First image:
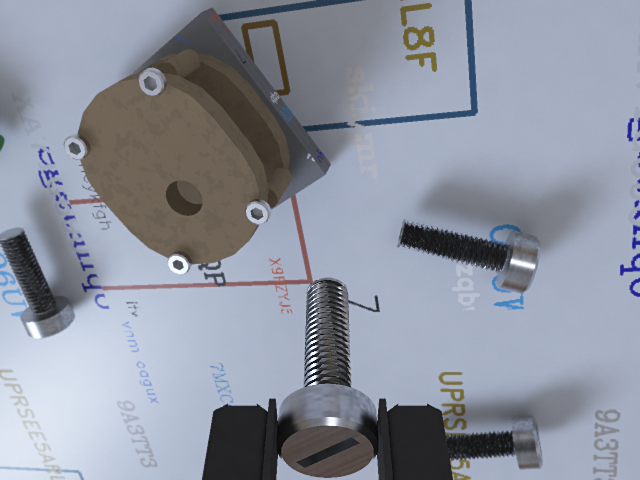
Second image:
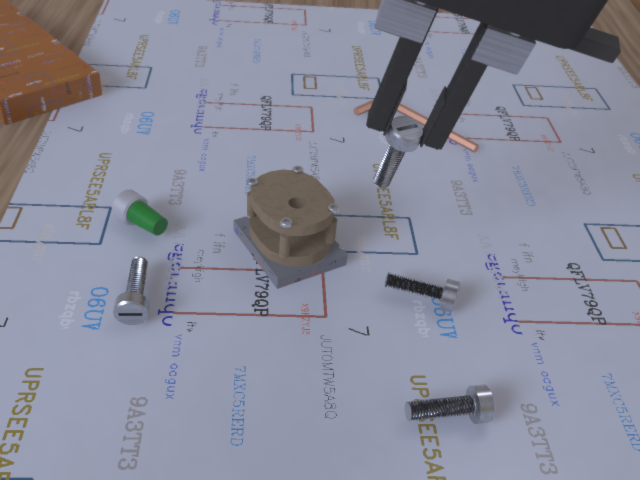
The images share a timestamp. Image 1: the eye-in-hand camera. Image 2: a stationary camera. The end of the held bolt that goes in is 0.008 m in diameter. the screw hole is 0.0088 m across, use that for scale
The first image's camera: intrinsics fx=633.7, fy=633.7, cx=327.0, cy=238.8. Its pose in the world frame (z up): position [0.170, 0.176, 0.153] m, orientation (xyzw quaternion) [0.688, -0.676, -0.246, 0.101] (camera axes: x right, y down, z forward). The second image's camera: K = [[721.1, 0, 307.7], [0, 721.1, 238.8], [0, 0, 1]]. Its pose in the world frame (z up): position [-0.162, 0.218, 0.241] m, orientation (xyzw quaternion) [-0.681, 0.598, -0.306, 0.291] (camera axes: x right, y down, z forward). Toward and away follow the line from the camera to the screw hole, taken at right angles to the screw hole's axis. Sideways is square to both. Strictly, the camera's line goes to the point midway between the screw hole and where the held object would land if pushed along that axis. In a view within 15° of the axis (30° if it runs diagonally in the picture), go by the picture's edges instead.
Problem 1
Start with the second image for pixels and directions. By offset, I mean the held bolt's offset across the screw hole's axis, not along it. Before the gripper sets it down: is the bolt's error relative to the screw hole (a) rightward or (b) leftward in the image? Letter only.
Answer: a
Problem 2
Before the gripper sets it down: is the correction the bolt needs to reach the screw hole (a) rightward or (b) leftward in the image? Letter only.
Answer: b
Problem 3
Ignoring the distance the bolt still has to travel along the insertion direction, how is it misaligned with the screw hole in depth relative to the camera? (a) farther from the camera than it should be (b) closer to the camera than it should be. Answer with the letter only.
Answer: b
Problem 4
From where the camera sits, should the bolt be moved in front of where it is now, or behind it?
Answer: behind
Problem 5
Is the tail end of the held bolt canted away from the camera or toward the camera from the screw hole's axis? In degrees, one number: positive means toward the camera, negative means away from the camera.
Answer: 11
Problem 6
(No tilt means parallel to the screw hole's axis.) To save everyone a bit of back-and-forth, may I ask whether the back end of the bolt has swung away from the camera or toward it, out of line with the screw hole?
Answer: Toward
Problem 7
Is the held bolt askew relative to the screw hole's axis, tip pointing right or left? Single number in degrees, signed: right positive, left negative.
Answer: -11
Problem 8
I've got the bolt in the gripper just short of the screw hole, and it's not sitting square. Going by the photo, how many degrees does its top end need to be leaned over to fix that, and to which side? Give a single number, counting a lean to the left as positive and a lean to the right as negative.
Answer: 11°
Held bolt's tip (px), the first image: (327, 291)
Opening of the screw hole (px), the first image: (184, 198)
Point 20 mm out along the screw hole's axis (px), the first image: (144, 240)
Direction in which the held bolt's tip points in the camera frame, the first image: [0.00, -0.63, 0.78]
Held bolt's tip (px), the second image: (381, 182)
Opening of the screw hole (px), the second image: (297, 202)
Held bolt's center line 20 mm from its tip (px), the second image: (395, 151)
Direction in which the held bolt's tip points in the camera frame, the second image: [-0.24, 0.60, 0.77]
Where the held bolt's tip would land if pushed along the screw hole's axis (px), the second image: (374, 220)
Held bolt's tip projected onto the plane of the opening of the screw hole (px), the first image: (347, 236)
